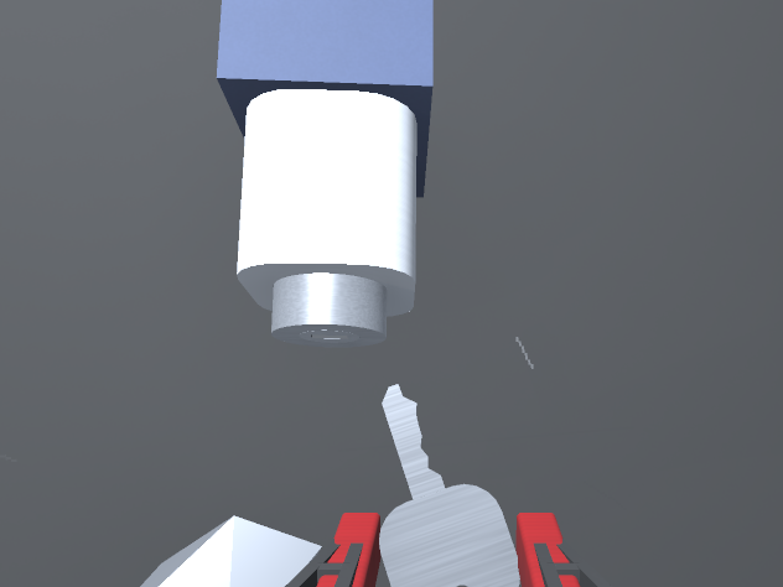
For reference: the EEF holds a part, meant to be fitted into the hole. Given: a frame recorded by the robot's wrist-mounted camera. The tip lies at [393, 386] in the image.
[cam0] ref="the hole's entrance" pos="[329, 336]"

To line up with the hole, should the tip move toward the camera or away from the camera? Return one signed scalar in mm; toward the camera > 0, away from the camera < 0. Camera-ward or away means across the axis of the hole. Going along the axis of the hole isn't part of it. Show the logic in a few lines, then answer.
Tip at [393, 386], hole at [329, 336]
Gap along the axis ≈ 10.7 mm
Pushed straight in, it lands at [394, 338]
Its miss has a component of 0.5 px away from the camera
Scale that way ≈ 0.9 px/mm
Offset = 0.5 / 0.9 = 0.6 mm
So: 0.6

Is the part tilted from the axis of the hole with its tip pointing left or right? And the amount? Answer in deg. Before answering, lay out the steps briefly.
Tip at [393, 386]
30 mm back along its center line: [436, 516]
If it were straight, that would be at [391, 524]
The difference has a component of 44.7 px right
At about 4.63 px/mm, that's 44.7 / 4.63 = 9.7 mm
Its rear end leans asin(9.7 / 30) = 19° that way, so its tip points left
So: left, 19°

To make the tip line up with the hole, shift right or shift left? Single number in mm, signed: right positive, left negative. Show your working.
Tip at [393, 386], hole at [329, 336]
Gap along the axis ≈ 10.7 mm
Pushed straight in, it lands at [394, 338]
Its miss has a component of 65.1 px right
Scale that way ≈ 4.5 px/mm
Offset = 65.1 / 4.5 = 14.5 mm
So: -14.5

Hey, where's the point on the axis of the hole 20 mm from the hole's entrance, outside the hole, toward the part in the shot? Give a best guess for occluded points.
[326, 426]

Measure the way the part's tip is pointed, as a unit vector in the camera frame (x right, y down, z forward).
[-0.32, -0.93, 0.15]

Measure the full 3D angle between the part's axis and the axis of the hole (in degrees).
19°
